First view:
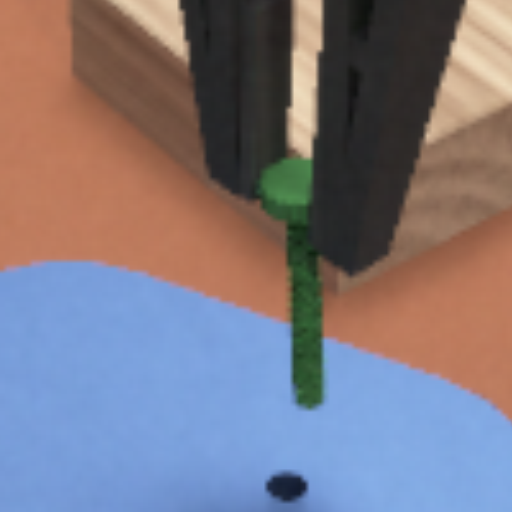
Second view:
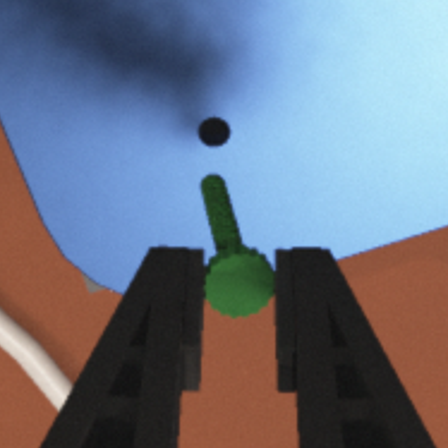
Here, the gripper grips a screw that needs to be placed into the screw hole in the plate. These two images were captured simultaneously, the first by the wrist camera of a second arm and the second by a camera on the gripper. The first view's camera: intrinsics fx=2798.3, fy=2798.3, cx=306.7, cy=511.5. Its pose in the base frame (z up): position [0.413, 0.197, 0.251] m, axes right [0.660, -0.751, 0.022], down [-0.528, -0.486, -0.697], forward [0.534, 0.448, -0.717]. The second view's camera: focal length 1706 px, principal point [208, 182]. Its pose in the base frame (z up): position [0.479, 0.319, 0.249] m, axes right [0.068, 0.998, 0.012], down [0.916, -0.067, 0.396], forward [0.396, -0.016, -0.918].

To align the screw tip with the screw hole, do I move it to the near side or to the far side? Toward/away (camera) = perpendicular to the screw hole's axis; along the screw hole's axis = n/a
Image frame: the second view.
Near side

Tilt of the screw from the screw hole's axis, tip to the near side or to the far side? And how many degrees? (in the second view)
1 degree to the near side
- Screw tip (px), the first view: [309, 399]
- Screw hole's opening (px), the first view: [286, 486]
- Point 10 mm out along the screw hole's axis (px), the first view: [288, 409]
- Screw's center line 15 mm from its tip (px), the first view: [304, 266]
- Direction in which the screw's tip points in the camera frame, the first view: [0.03, 0.75, 0.66]
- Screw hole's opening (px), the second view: [214, 132]
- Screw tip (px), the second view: [212, 184]
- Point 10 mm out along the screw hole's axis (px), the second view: [215, 165]
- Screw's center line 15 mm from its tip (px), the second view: [228, 245]
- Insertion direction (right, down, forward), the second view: [-0.01, -0.40, 0.92]
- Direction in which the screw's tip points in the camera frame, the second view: [-0.11, -0.41, 0.90]
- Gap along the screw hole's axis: 9.9 mm
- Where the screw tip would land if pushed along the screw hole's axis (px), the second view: [211, 151]
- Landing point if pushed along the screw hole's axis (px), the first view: [307, 476]
